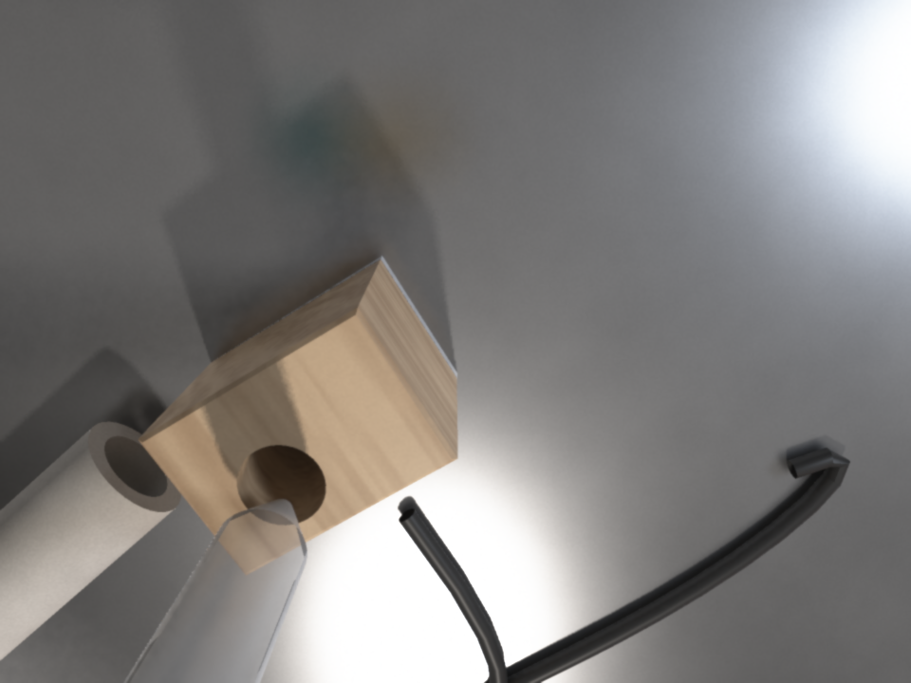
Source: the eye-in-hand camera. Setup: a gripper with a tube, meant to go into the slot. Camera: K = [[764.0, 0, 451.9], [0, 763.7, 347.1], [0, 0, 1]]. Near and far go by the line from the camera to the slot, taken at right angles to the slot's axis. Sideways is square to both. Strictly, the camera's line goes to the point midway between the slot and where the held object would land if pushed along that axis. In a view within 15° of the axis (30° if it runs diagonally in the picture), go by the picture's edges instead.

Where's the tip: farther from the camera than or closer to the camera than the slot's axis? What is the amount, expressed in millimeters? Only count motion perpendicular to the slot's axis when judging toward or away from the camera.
4.8 mm farther

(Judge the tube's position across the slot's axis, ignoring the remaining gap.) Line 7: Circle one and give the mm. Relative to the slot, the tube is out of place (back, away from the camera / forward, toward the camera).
Back, away from the camera, 4.8 mm

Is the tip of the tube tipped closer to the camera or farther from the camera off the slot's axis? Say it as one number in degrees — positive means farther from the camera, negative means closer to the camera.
-1

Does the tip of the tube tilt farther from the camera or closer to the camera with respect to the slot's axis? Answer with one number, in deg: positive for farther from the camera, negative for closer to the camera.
-1

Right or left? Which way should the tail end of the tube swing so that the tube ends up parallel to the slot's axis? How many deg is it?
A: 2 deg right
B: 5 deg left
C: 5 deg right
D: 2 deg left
A

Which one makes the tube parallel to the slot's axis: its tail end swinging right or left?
right
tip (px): (282, 508)
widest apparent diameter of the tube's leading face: 21 px
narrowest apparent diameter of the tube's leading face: 18 px
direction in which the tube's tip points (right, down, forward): [0.04, -0.30, 0.95]
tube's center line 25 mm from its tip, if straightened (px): (256, 568)
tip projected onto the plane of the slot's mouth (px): (283, 505)
